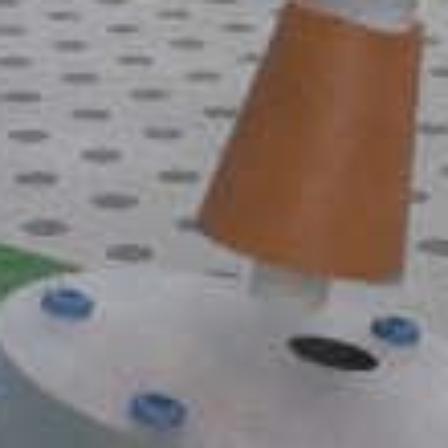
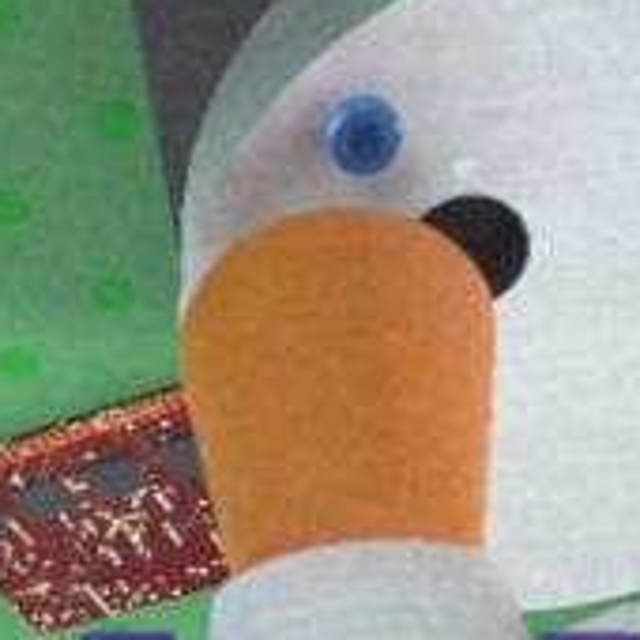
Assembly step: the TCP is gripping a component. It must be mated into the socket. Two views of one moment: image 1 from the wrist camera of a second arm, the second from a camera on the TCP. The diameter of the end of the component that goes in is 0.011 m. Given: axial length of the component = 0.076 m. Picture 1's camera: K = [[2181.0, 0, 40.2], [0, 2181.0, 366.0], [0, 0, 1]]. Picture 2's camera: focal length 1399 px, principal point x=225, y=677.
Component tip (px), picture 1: x=286, y=297
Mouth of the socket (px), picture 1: x=332, y=353
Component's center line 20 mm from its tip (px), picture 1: x=320, y=156
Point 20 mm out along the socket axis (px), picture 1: x=369, y=208
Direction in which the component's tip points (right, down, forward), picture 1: [-0.19, 0.92, 0.34]
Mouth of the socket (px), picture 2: x=465, y=254
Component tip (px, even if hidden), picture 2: x=332, y=306
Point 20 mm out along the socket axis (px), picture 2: x=493, y=379
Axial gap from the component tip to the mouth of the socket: 2.8 mm
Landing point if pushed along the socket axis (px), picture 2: x=330, y=290
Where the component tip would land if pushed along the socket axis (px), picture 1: x=281, y=316

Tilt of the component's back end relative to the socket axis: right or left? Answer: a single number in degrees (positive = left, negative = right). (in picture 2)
0

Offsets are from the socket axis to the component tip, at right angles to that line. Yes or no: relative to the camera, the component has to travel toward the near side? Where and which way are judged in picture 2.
Yes

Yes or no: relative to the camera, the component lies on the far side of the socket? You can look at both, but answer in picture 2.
Yes

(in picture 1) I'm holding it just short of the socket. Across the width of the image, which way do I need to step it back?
To the right.

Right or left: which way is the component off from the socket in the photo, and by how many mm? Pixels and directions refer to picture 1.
Left, 7.8 mm
